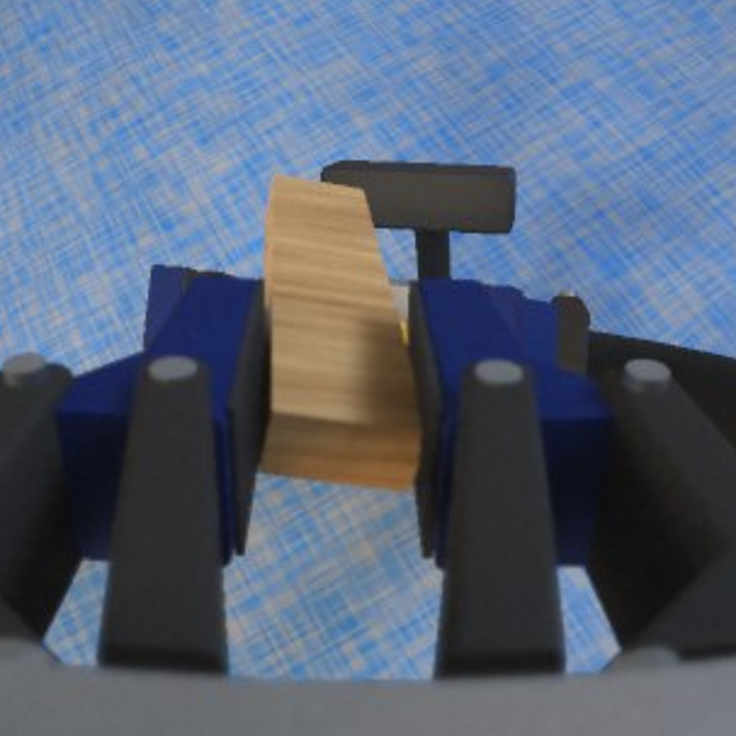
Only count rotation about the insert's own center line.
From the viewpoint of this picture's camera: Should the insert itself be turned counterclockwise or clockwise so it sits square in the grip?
counterclockwise
